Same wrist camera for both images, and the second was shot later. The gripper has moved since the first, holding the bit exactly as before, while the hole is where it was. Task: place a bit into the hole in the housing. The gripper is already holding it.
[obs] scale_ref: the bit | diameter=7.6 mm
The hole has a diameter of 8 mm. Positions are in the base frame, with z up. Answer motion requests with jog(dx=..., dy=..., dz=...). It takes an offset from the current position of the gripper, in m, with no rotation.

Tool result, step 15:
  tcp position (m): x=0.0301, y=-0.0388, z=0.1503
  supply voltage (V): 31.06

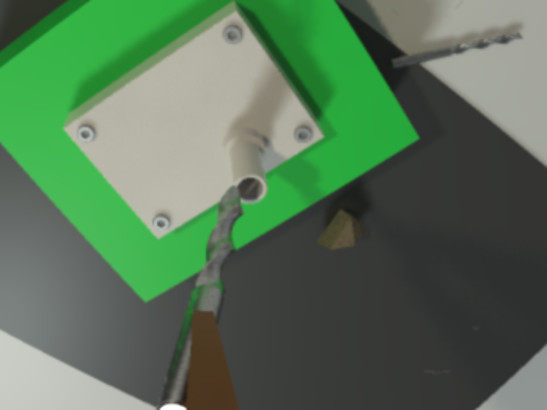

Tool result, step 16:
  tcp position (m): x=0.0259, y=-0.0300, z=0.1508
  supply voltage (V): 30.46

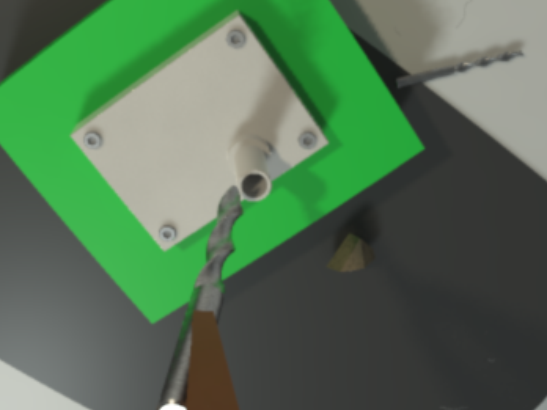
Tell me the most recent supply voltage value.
30.46 V
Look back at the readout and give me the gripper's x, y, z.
x=0.0259, y=-0.0300, z=0.1508
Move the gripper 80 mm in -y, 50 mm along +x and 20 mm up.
jog(dx=0.0500, dy=-0.0800, dz=0.0200)
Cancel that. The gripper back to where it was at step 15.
jog(dx=0.0042, dy=-0.0088, dz=-0.0005)
